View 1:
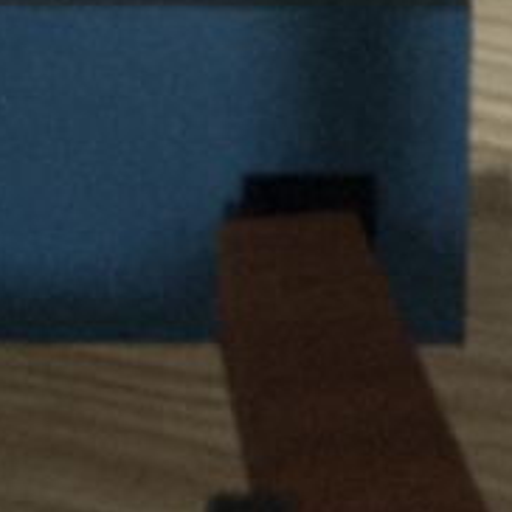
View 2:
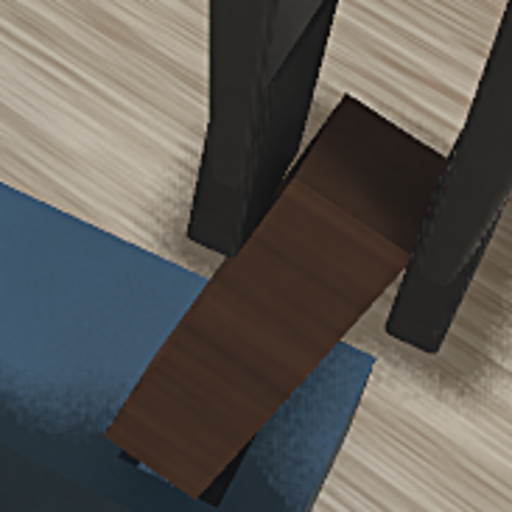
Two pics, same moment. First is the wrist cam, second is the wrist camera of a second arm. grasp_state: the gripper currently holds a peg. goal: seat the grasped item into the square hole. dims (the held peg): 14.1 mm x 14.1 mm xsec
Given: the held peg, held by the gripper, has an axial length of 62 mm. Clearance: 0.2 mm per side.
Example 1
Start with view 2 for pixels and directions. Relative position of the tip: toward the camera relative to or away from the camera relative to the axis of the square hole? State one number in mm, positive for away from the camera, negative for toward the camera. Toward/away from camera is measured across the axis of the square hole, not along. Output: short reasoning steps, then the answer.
View 2: tip at (173, 427), square hole at (190, 440)
View 1: tip at (285, 278), square hole at (308, 235)
Let g be the gap along the axis, d the offset away from view 2's camera, and s the offset to the right in view 2
s ≈ -2.6 mm
In view 2 it looks 1.1 mm out along the axis: 0.54 g + 0.84 d + 0.01 s = 1.1
In view 1 it looks 4.6 mm out along the axis: 0.48 g - 0.82 d - 0.3 s = 4.6
Solving: g = 4.9 mm, d = -1.8 mm
Answer: -1.8
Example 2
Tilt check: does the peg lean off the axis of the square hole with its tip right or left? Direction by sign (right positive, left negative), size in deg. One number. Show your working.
Tip at (173, 427)
50 mm back along its center line: (331, 231)
If it were straight, that would be at (232, 178)
The difference has a component of 108.7 px right
At about 9.32 px/mm, that's 108.7 / 9.32 = 11.7 mm
Its back end leans asin(11.7 / 50) = 14° that way, so its tip points left
Answer: -14
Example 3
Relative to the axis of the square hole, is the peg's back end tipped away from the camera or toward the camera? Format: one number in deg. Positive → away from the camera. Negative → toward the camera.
-3
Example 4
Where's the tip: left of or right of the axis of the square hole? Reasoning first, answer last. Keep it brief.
Tip at (173, 427), square hole at (190, 440)
Gap along the axis ≈ 4.8 mm
Pushed straight in, it lands at (168, 446)
Its miss has a component of 19.5 px left
Scale that way ≈ 7.57 px/mm
Offset = 19.5 / 7.57 = 2.6 mm
Answer: left
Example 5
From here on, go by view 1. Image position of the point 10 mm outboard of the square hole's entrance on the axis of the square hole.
(302, 284)
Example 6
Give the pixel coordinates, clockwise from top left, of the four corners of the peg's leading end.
(217, 222), (353, 210), (350, 330), (218, 346)
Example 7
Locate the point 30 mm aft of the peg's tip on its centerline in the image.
(343, 459)
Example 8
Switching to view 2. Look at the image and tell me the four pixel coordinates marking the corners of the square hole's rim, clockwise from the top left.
(164, 376), (261, 424), (217, 508), (117, 457)
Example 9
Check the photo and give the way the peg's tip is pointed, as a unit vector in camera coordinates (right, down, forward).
[-0.29, 0.60, 0.75]
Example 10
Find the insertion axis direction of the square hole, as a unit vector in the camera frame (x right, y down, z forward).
[-0.08, 0.71, 0.70]
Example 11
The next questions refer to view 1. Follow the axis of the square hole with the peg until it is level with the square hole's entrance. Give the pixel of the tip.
(289, 254)
